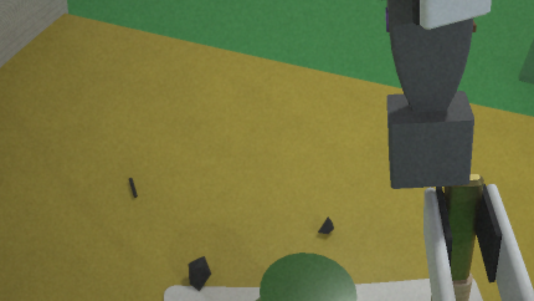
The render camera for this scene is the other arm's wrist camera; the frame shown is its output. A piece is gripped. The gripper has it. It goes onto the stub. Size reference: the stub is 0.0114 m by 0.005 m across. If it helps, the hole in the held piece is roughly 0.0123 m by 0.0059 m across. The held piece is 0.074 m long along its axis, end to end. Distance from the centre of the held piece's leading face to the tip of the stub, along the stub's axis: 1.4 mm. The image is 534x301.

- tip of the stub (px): (464, 177)
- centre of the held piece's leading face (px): (428, 170)
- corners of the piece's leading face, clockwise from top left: (388, 156), (461, 152), (470, 185), (390, 189)
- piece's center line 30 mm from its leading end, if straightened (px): (431, 80)
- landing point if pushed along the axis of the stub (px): (427, 174)
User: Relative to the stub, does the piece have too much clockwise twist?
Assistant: No.
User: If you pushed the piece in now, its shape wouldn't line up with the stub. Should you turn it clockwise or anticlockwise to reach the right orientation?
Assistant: Turn it clockwise.
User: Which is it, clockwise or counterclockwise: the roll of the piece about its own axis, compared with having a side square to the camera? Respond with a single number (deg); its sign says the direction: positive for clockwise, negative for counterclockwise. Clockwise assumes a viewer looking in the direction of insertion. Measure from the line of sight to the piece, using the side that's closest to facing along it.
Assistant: -7
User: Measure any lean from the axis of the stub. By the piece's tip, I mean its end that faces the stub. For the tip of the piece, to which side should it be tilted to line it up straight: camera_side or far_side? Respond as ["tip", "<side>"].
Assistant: ["tip", "far_side"]
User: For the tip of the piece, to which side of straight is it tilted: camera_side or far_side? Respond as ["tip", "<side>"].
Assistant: ["tip", "camera_side"]
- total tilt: 5°
